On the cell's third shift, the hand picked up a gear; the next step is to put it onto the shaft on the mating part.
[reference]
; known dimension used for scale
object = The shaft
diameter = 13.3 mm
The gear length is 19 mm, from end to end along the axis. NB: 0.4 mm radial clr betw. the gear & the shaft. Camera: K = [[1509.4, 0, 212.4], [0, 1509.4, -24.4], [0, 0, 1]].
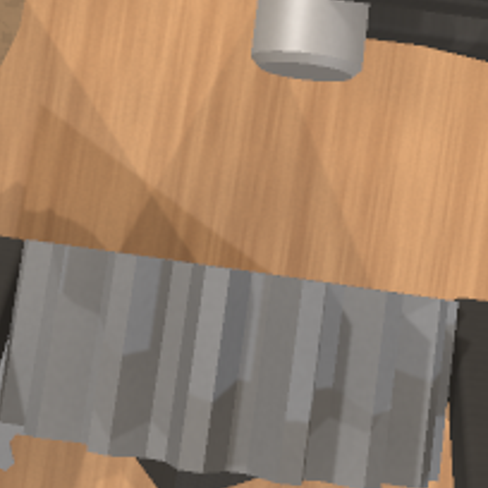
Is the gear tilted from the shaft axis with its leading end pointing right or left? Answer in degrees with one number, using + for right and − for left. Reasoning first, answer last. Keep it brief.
Leading end at [239, 270]
10 mm back along its center line: [227, 360]
If it were straight, that would be at [228, 360]
The difference has a component of 1.1 px left
At about 8.98 px/mm, that's 1.1 / 8.98 = 0.1 mm
Its back end leans asin(0.1 / 10) = 1° that way, so its leading end points right
Answer: 1
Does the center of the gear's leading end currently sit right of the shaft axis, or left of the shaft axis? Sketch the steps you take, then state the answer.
Leading end at [239, 270], shaft at [305, 72]
Gap along the axis ≈ 24.0 mm
Pushed straight on, it lands at [265, 62]
Its miss has a component of 41.1 px left
Scale that way ≈ 8.53 px/mm
Offset = 41.1 / 8.53 = 4.8 mm
Answer: Left
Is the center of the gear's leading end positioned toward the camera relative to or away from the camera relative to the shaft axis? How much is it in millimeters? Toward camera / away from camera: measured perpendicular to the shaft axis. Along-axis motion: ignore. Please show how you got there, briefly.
Leading end at [239, 270], shaft at [305, 72]
Gap along the axis ≈ 24.0 mm
Pushed straight on, it lands at [265, 62]
Its miss has a component of 5.0 px toward the camera
Scale that way ≈ 1.5 px/mm
Offset = 5.0 / 1.5 = 3.3 mm
Answer: 3.3 mm toward
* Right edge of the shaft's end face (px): [352, 77]
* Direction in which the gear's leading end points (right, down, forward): [0.14, -0.97, 0.18]
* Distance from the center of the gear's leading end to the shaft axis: 5.9 mm
